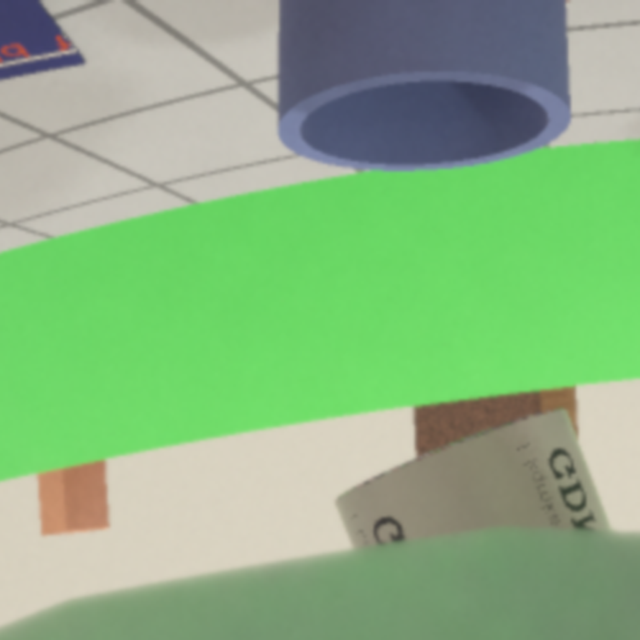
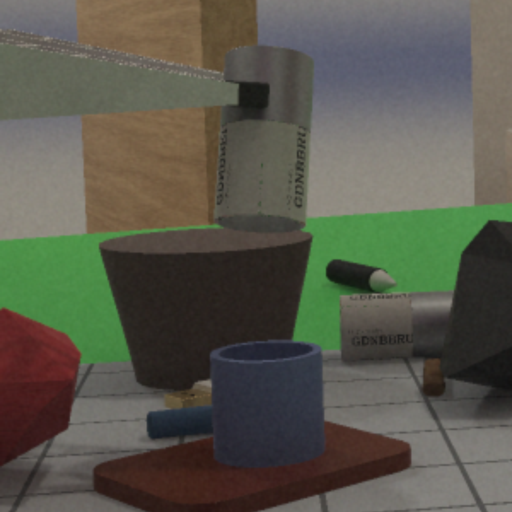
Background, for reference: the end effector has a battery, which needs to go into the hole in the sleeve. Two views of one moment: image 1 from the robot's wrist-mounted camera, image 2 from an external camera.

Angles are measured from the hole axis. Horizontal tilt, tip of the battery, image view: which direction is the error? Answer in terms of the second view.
Left

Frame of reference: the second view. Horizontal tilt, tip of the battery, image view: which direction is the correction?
Right

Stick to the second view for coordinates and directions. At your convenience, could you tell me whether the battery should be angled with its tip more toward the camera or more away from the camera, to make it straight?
Away

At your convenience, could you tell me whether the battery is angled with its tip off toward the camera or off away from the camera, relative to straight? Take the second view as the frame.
Toward

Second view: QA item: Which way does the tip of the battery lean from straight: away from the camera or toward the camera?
The tip leans 17° toward the camera.

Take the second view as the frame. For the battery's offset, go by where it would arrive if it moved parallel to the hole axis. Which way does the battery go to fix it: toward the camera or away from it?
Toward the camera, 1.5 mm.

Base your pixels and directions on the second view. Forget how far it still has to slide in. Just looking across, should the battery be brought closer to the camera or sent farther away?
closer

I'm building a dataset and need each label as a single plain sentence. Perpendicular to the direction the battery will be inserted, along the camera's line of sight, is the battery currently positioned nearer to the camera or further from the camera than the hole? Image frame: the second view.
It is positioned further from the camera.
